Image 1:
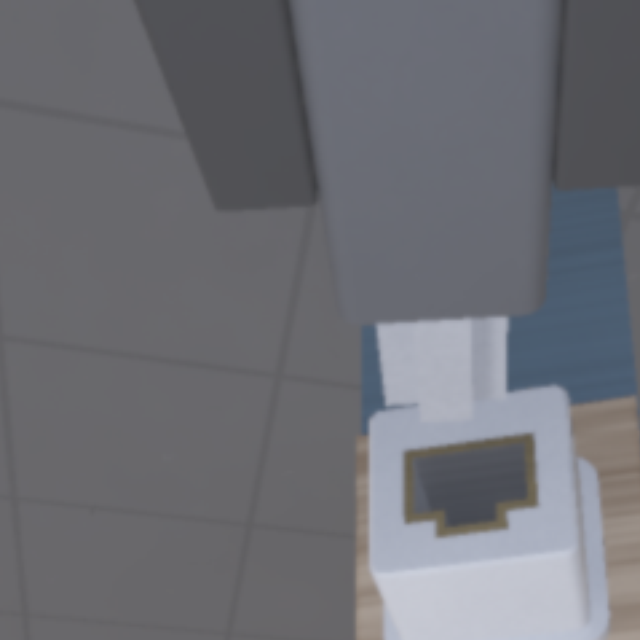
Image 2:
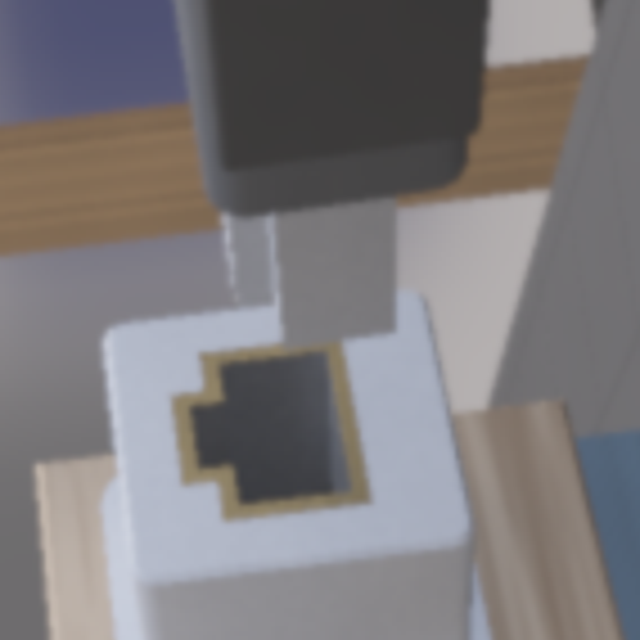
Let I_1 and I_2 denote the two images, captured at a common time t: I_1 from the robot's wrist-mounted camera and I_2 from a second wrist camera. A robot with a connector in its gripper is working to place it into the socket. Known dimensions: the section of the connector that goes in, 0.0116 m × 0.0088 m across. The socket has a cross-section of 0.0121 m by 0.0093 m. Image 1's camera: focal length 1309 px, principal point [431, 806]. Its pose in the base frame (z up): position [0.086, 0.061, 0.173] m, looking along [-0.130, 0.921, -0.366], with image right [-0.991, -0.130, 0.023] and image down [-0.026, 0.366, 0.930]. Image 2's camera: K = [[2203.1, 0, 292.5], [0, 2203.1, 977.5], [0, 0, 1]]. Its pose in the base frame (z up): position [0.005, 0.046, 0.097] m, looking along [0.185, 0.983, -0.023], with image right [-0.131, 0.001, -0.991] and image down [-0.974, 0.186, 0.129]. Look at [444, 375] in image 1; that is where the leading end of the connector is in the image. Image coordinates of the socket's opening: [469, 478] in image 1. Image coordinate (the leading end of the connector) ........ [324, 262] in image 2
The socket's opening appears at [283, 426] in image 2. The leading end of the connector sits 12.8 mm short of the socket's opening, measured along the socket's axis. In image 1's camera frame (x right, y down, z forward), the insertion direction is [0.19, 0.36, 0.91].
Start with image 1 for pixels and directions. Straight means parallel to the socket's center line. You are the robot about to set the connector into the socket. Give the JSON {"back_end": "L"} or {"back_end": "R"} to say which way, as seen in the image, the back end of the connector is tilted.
{"back_end": "R"}

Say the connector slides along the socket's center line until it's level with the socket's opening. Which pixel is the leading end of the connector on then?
[466, 454]

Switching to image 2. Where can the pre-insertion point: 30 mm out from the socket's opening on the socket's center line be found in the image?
[256, 14]

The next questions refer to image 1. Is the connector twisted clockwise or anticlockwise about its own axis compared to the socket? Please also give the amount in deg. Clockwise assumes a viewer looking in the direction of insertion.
Anticlockwise, 1°

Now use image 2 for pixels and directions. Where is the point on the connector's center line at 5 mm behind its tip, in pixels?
[322, 203]

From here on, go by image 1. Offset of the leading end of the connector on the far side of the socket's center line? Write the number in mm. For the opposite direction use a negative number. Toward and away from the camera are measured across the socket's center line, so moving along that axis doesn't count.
3.0

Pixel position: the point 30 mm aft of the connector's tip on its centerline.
[431, 117]

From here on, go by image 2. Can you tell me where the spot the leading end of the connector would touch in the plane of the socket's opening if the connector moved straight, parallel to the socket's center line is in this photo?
[331, 418]

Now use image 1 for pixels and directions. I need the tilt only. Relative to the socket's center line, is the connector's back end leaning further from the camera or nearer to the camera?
Nearer

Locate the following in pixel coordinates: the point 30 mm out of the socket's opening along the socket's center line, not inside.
[411, 271]

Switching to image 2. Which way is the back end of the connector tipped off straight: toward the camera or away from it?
The back end is tipped toward the camera.

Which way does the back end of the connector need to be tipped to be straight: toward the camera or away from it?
The back end needs to be tipped away from the camera.

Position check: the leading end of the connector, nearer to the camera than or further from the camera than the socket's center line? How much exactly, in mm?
Further, 0.5 mm
